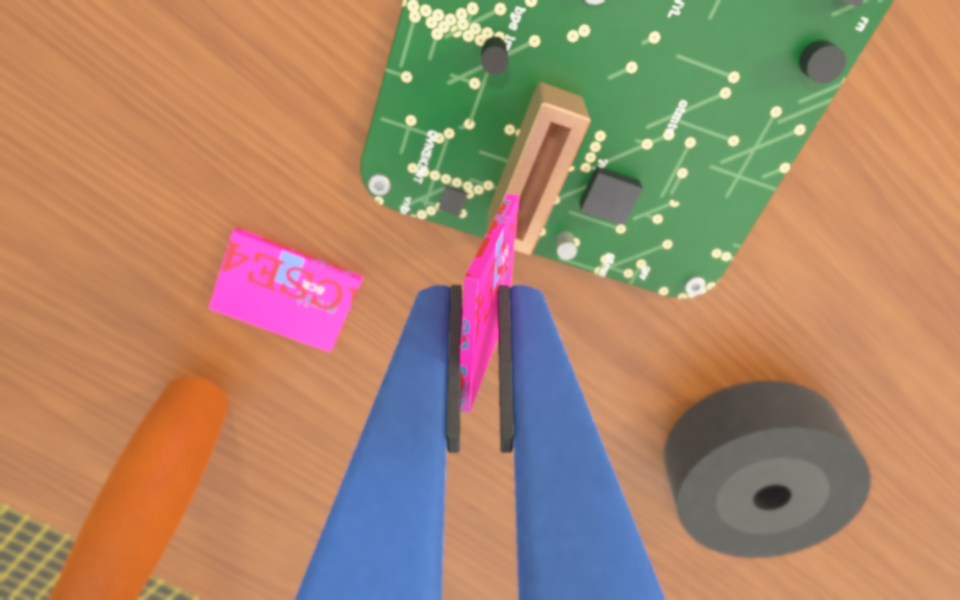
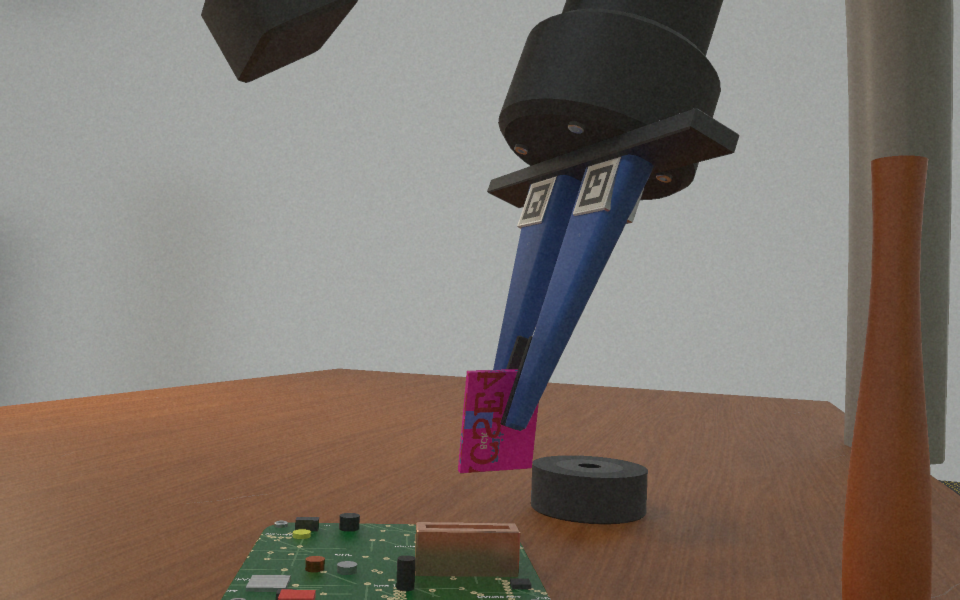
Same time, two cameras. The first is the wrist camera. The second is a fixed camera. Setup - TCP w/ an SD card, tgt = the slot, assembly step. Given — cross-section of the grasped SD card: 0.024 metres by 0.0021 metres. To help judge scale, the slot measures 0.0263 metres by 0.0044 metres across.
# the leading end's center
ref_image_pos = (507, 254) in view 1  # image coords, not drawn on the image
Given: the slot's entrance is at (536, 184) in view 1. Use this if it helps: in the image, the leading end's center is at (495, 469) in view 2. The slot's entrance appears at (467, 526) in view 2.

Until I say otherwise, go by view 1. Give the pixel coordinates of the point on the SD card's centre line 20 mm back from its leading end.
(484, 308)
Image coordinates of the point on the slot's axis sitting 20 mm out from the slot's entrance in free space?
(541, 229)
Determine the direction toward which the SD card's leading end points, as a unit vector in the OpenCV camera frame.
[0.22, -0.49, 0.84]
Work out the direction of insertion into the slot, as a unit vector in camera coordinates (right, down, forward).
[0.02, -0.54, 0.84]
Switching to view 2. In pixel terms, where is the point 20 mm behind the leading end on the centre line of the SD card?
(501, 408)
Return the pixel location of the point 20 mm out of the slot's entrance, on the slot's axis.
(470, 462)
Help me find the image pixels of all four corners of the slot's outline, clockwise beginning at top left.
(425, 524), (508, 525), (510, 529), (426, 528)
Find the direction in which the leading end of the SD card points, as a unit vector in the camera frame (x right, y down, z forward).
[-0.09, 0.98, 0.19]
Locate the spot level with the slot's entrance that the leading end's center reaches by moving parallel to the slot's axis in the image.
(492, 530)
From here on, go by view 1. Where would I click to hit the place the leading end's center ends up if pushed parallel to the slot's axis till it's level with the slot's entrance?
(506, 210)
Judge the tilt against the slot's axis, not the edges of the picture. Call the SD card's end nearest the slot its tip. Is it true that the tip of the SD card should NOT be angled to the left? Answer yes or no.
no
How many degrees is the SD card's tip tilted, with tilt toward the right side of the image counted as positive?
12°
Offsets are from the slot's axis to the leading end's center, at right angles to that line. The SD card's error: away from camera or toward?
Away from the camera.
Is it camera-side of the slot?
No.
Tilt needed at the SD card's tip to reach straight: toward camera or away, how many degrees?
Toward, 4°
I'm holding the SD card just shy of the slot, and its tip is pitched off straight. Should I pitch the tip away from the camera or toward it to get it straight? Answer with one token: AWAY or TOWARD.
TOWARD
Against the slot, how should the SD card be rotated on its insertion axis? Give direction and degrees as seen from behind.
Clockwise 16°
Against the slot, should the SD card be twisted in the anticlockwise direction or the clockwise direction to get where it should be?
clockwise
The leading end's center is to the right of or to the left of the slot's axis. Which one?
left
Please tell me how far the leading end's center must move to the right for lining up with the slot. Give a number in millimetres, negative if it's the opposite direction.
+6.5
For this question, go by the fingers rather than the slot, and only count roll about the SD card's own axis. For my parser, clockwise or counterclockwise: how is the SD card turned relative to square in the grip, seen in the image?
clockwise
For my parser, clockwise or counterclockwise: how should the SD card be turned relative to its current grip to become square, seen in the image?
counterclockwise
